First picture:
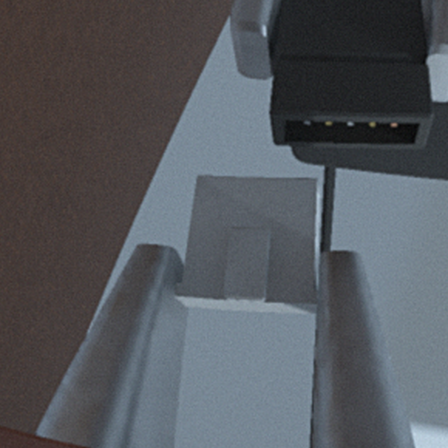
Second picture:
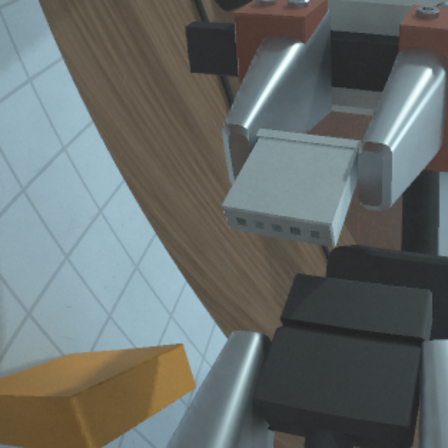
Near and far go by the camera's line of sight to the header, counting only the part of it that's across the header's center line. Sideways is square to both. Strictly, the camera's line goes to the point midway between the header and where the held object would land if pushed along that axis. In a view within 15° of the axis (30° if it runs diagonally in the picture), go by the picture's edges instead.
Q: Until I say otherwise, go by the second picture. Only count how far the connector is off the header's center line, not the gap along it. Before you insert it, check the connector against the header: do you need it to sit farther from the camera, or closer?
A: Farther

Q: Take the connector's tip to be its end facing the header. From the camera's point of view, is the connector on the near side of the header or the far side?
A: The near side.

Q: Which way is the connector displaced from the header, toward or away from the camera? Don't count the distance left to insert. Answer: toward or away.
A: toward

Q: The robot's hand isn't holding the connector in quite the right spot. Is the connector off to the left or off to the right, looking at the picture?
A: It's off to the left.

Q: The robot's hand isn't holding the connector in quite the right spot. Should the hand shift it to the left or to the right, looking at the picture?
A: It should shift it to the right.
